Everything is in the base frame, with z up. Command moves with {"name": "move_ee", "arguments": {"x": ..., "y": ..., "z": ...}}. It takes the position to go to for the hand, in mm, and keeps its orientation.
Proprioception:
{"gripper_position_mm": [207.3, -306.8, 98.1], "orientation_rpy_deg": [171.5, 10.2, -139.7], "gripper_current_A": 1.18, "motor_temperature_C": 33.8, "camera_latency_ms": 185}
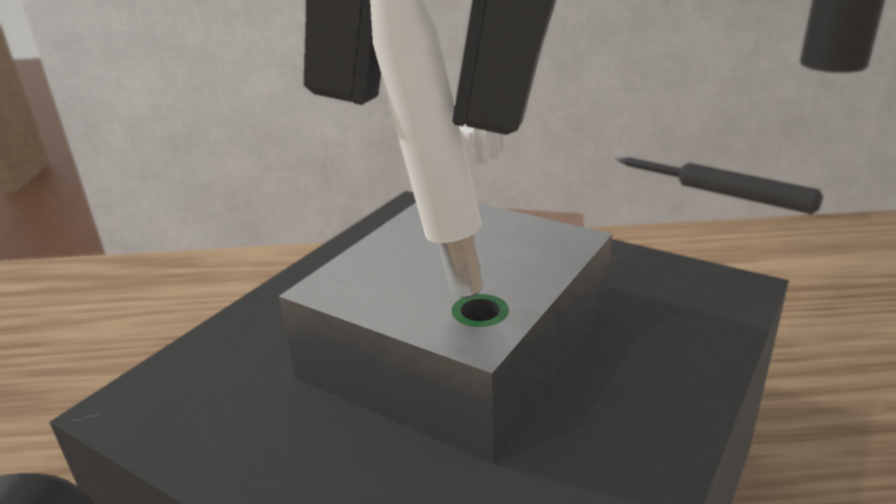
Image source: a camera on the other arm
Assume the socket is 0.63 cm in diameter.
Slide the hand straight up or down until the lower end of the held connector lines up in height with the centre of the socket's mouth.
{"name": "move_ee", "arguments": {"x": 207.3, "y": -306.8, "z": 94.8}}
